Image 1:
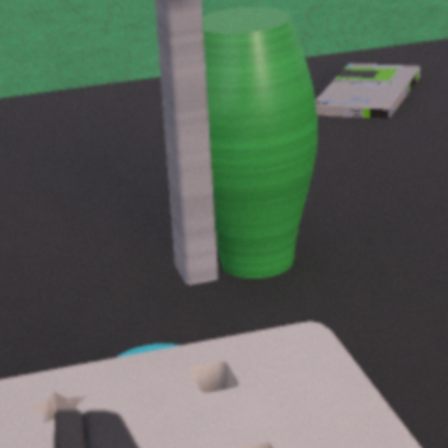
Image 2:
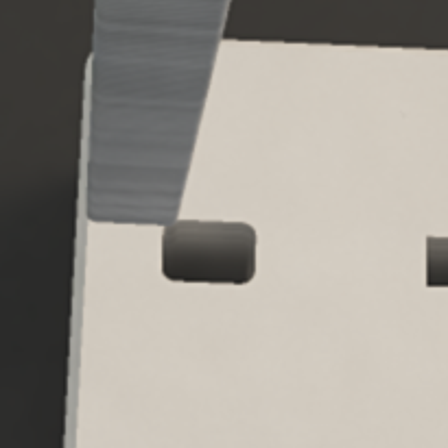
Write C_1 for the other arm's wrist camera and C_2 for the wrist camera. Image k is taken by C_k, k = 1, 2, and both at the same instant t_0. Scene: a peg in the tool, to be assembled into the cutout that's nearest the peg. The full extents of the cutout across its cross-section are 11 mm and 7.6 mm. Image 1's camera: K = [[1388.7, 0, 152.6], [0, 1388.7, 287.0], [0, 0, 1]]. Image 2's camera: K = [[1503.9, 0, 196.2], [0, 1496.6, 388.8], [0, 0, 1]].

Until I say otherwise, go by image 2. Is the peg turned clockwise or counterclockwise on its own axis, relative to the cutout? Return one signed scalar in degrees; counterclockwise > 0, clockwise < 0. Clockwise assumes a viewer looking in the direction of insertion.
1
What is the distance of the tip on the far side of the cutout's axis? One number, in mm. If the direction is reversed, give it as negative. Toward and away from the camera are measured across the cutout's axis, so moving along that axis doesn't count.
0.2
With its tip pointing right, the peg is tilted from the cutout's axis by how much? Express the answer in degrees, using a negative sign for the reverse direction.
-3
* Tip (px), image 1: (196,270)
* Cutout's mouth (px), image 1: (213,376)
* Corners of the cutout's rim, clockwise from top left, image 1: (187,367), (225,359), (241,386), (201,394)
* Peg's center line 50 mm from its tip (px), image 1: (178,13)
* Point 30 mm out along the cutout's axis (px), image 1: (202,231)
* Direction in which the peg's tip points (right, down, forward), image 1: [0.08, 0.87, 0.49]
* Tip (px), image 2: (132,195)
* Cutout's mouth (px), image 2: (208,251)
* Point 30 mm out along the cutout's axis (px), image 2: (219,162)
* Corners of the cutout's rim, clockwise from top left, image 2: (162,218), (256,222), (255,285), (160,281)
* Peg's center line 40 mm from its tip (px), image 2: (155,31)
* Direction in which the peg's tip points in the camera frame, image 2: [-0.09, 0.20, 0.98]
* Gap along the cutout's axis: 18.4 mm
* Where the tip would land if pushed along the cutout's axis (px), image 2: (135,247)
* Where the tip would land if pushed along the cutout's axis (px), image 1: (203,355)
